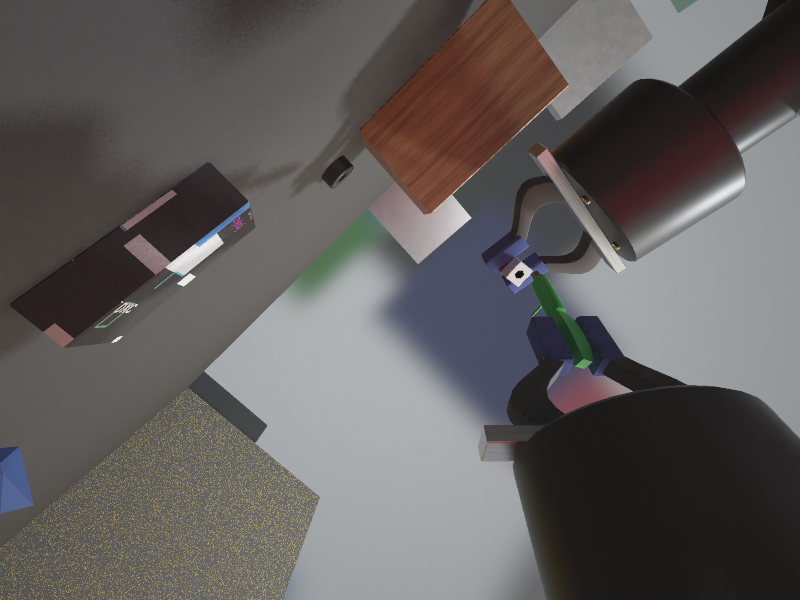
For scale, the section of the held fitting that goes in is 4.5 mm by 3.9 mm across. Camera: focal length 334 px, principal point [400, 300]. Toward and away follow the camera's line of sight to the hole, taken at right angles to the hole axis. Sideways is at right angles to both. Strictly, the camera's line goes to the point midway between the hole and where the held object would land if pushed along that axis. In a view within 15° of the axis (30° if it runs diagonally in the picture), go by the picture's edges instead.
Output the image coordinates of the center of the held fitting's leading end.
[535, 274]
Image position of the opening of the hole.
[519, 274]
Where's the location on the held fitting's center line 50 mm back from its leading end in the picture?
[573, 344]
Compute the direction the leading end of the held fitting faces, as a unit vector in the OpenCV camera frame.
[0.00, -0.64, 0.77]
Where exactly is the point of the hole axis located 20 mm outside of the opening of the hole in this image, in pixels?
[536, 290]
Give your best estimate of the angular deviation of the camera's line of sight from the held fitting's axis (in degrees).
41°
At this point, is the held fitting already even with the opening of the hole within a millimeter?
no
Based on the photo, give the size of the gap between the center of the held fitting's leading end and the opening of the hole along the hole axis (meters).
0.010 m
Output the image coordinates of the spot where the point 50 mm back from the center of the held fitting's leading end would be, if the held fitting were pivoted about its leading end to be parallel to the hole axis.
[595, 326]
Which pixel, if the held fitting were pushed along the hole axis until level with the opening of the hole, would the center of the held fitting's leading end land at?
[526, 266]
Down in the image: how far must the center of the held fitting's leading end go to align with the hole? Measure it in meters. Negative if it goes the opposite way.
0.006
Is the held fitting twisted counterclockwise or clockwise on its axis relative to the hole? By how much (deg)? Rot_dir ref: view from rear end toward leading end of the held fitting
Hard to tell from this view: somewhere between 14° clockwise and 21° counterclockwise. I'd look again from closer, or from another side.
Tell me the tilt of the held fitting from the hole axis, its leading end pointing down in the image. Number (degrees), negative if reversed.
-13
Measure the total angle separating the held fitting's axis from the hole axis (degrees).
13°
